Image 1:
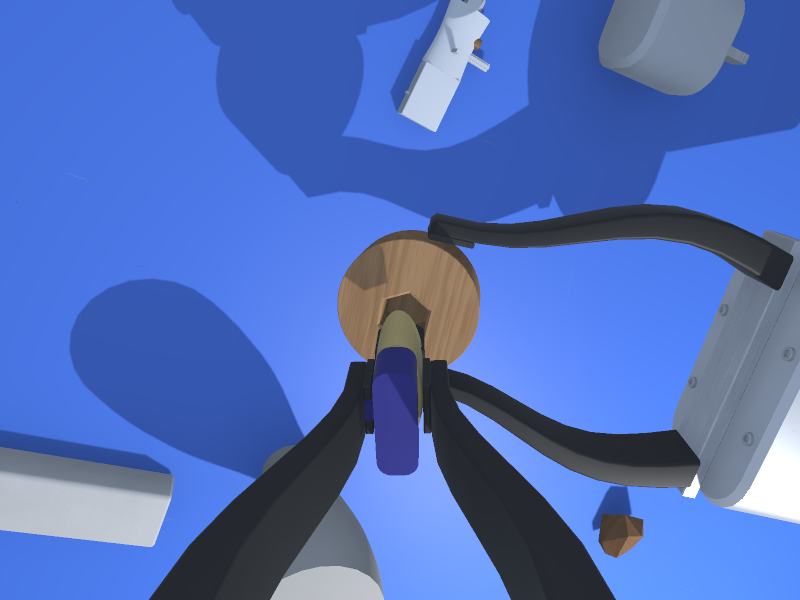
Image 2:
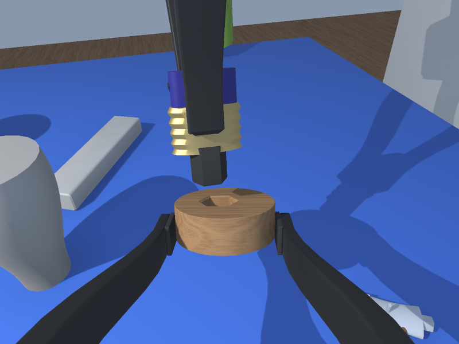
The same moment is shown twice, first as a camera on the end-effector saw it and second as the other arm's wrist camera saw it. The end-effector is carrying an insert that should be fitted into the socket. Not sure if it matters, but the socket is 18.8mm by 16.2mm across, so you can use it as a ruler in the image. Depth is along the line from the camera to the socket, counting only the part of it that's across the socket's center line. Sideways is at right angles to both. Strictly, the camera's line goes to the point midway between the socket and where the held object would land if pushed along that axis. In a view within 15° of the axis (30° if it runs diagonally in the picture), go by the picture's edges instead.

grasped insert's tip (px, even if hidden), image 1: (401, 340)
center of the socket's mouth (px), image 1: (403, 318)
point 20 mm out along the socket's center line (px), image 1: (394, 337)
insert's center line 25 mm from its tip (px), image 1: (399, 374)
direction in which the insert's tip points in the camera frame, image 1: [0.03, -0.35, 0.94]
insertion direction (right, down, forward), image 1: [0.15, -0.29, 0.94]
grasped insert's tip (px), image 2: (210, 180)
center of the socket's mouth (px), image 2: (218, 200)
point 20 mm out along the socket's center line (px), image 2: (217, 162)
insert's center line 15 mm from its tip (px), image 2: (207, 151)
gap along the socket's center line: 11 mm
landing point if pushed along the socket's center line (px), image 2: (210, 201)
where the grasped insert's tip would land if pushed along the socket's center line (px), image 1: (406, 328)
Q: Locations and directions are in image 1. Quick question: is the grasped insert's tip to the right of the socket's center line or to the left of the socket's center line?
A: right
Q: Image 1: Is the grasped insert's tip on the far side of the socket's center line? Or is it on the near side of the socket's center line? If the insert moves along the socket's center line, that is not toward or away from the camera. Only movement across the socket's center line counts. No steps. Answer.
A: far side
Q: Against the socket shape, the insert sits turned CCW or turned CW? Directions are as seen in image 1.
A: CCW
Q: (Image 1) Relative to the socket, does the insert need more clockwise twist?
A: Yes.
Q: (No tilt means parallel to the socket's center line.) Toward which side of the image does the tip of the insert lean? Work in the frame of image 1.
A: Left
